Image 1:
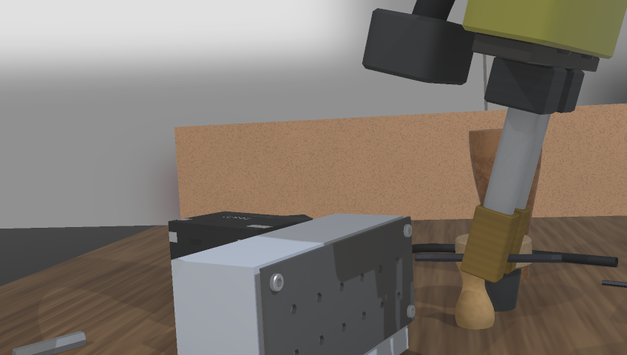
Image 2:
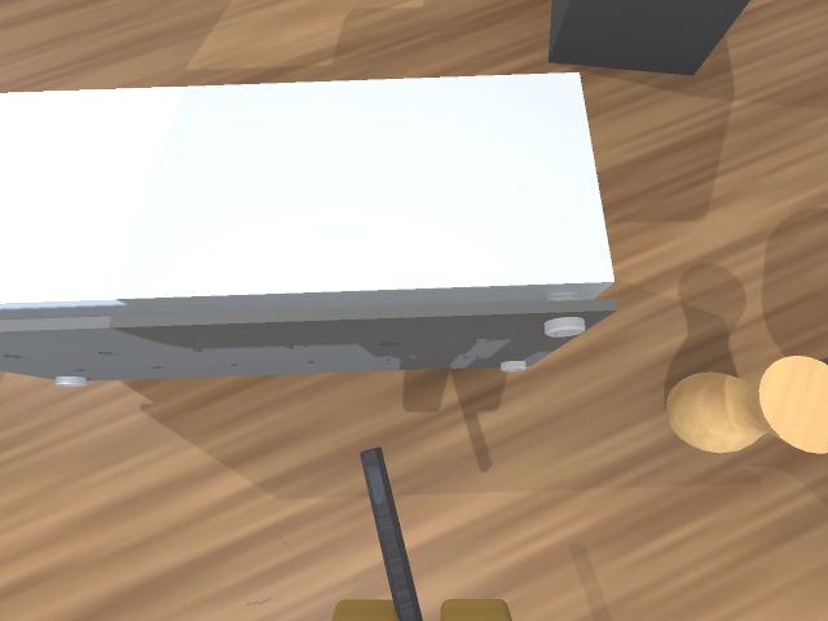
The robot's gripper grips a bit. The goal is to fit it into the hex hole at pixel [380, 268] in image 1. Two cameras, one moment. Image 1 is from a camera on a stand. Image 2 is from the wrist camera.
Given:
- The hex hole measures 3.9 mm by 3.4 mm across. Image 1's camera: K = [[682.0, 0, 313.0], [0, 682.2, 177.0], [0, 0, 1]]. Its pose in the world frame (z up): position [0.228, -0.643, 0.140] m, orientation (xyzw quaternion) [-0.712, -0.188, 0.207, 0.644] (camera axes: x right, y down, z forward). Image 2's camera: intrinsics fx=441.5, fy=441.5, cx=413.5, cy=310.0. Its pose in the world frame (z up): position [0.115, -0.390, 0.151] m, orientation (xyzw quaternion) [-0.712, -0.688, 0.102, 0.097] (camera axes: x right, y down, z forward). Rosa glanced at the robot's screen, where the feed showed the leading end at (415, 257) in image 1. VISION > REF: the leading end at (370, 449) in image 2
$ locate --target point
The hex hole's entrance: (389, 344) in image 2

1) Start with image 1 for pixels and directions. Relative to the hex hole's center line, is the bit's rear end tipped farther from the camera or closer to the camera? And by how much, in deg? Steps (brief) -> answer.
If it were straight, the bit would be seen about 66° from end-on
It's seen about 79° from end-on
Its rear end leans 79 - 66 = 13° farther from the camera, so its leading end points closer to the camera
Answer: 13° farther
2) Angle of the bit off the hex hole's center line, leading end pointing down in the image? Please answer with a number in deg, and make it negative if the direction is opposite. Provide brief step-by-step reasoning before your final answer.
Leading end at (415, 257)
50 mm back along its center line: (548, 258)
If it were straight, that would be at (544, 266)
The difference has a component of 8.8 px up in the image
At about 2.75 px/mm, that's 8.8 / 2.75 = 3.2 mm
Its rear end leans asin(3.2 / 50) = 4° that way, so its leading end points down in the image
Answer: 4
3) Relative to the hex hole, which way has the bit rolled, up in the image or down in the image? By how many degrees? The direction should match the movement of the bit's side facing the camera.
Hard to tell from this view: somewhere between 5° up and 24° down. I'd look again from closer, or from another side.
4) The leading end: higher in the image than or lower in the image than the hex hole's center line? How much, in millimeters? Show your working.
Leading end at (415, 257), hex hole at (380, 268)
Gap along the axis ≈ 17.1 mm
Pushed straight in, it lands at (376, 254)
Its miss has a component of 13.6 px up in the image
Scale that way ≈ 2.44 px/mm
Offset = 13.6 / 2.44 = 5.6 mm
Answer: 5.6 mm higher
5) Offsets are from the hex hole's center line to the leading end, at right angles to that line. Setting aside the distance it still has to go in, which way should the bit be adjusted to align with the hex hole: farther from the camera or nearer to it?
Farther
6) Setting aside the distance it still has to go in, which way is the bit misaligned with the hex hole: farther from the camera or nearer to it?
Nearer
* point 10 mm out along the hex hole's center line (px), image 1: (402, 270)
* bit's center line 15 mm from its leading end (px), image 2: (395, 558)
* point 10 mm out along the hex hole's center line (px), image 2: (390, 403)
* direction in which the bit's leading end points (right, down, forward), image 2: [-0.26, -0.92, 0.28]
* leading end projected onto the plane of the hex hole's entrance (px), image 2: (369, 336)
